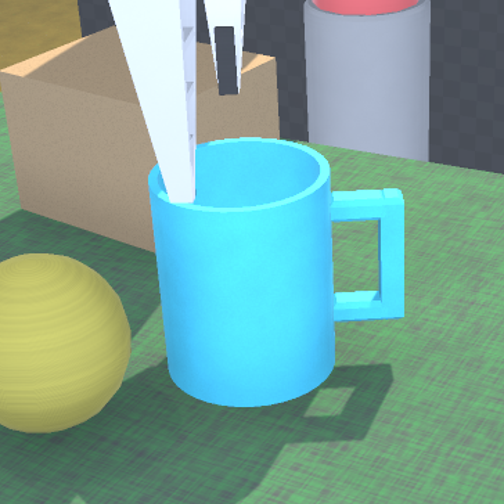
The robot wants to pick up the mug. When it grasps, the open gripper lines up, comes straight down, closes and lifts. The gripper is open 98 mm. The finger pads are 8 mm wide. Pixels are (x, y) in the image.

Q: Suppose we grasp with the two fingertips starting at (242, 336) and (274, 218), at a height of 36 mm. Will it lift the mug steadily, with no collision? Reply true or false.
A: true
